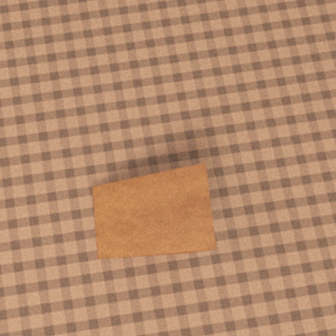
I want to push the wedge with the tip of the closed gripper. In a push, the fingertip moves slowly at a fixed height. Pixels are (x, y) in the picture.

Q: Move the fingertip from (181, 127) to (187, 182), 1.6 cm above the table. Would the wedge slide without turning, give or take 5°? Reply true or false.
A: false
